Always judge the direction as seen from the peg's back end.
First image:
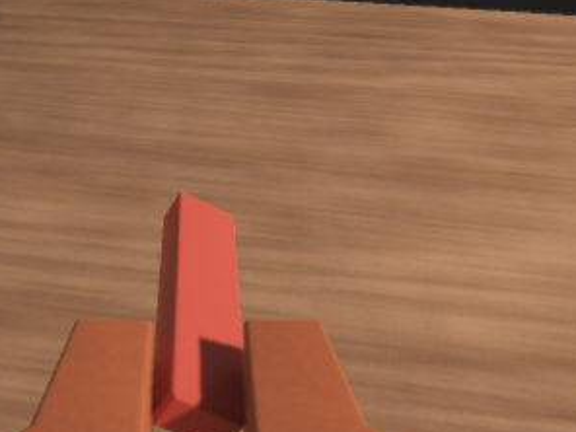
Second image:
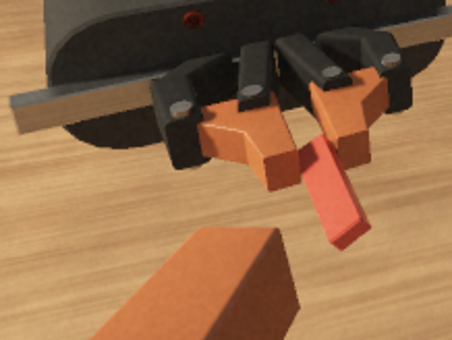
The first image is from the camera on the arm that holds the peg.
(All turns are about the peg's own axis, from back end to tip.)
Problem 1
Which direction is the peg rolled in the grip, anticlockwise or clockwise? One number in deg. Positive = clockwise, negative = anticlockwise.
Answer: 29
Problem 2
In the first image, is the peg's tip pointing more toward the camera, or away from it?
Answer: Away
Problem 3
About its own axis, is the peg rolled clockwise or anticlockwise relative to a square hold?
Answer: Clockwise
